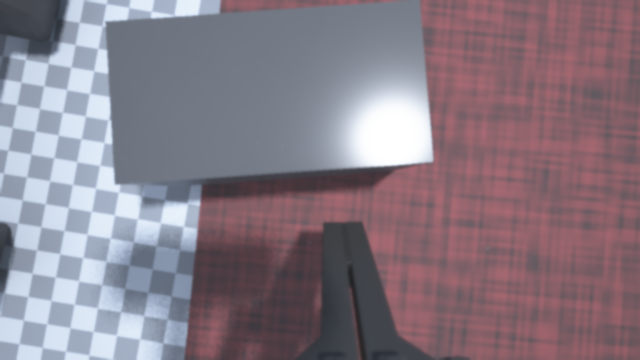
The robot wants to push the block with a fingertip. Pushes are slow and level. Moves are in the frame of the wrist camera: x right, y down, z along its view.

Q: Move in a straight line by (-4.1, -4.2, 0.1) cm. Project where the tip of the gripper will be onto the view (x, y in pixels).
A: (243, 130)

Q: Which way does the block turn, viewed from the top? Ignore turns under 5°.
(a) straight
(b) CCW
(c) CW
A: c

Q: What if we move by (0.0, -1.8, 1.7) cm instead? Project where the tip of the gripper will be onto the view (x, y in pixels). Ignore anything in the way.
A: (340, 187)

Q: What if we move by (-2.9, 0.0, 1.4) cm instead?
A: (276, 227)

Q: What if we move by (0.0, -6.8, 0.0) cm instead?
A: (342, 66)
